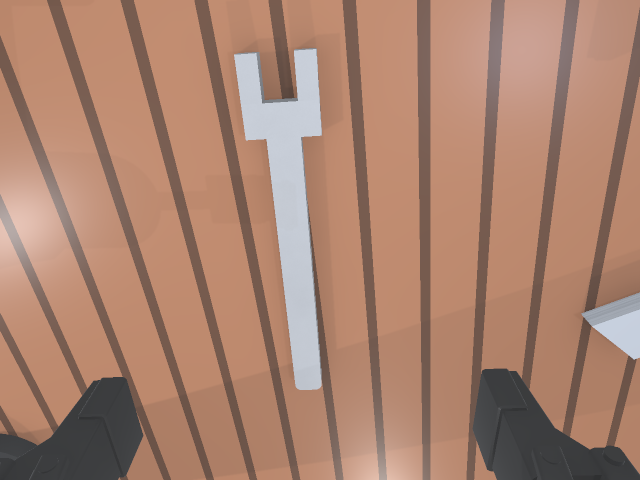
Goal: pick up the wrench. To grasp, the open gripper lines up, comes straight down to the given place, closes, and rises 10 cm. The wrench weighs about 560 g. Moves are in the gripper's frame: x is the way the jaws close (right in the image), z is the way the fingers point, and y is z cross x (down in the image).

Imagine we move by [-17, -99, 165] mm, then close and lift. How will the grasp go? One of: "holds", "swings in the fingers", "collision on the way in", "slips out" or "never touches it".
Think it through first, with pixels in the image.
Open fingertips: [177, 50] and [374, 42]
Their height above the table: 8 mm
Way in: clear.
The fingers overlap it by 4 mm from their tips.
Width at the pads: 45 mm
Once gripped, the pads press on it head-on.
Weight: about 560 g
Center of mass: [294, 232], 110 mm horizontally from the middle of where it's gripped
That's more twist than the pads can resist.
Answer: swings in the fingers
